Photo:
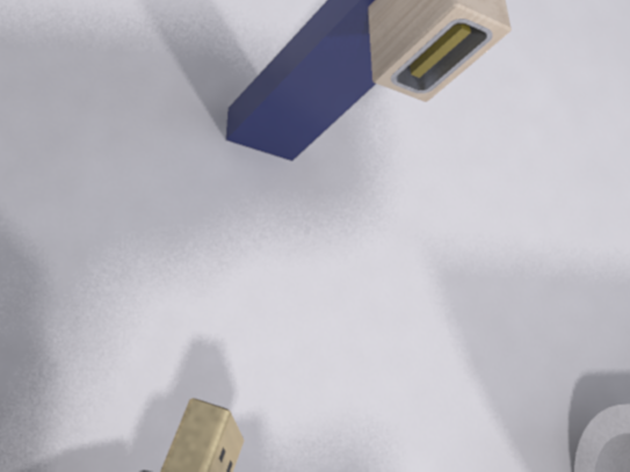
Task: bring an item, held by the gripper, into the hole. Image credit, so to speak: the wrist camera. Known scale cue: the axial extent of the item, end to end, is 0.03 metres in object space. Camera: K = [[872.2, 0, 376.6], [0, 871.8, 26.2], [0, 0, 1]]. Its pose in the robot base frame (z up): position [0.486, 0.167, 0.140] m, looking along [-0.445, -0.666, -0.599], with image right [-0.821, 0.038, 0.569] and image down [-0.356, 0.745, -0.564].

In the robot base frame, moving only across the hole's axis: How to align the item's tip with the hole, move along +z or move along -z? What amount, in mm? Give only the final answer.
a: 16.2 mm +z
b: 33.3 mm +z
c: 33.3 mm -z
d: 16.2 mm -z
b
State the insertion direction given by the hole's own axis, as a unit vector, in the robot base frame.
[0.02, -1.00, 0.00]
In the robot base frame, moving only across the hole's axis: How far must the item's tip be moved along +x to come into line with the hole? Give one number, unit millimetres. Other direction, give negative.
-18.3
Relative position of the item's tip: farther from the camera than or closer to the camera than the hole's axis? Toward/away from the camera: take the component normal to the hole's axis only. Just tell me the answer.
farther
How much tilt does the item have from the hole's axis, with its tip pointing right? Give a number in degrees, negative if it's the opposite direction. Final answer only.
19
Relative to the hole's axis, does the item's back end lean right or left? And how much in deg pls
19° left
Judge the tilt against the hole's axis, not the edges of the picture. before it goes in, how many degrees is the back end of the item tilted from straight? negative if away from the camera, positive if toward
-4°
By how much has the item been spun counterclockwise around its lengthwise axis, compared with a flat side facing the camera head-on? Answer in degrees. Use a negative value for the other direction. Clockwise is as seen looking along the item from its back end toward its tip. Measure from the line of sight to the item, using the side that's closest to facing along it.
13
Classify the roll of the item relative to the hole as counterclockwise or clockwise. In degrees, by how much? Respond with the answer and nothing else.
34° counterclockwise
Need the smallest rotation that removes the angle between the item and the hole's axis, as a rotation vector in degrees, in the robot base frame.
[14, 0, 14]
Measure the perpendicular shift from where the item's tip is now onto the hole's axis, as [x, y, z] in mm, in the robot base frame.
[-18.3, -0.3, 33.3]
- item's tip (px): (218, 419)
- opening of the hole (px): (440, 57)
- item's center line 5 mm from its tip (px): (204, 457)
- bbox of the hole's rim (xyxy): [395, 22, 487, 90]
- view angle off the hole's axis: 51°
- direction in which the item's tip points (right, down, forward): [0.28, -0.76, 0.59]
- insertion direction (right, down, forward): [-0.05, -0.75, 0.66]
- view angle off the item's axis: 80°
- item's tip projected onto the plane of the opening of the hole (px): (237, 128)
